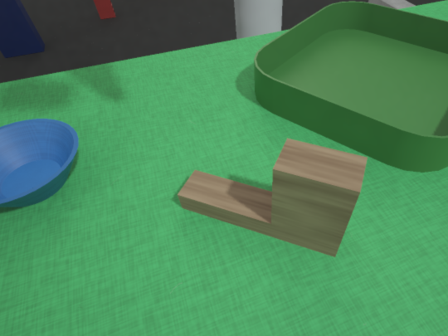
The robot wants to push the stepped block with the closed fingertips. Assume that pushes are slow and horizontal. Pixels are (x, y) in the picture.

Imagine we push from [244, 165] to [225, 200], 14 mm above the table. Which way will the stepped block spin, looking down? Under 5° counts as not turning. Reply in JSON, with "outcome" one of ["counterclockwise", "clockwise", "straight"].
{"outcome": "counterclockwise"}
